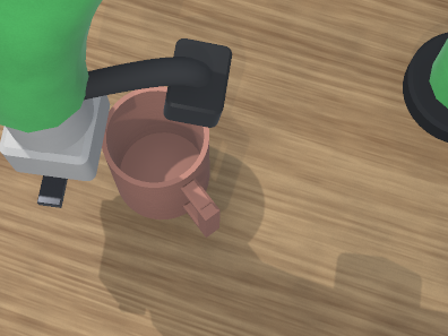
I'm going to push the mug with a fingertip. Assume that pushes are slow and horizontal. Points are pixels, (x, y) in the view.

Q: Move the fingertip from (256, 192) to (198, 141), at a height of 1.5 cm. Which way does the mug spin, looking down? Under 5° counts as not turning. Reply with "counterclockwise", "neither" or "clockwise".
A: counterclockwise
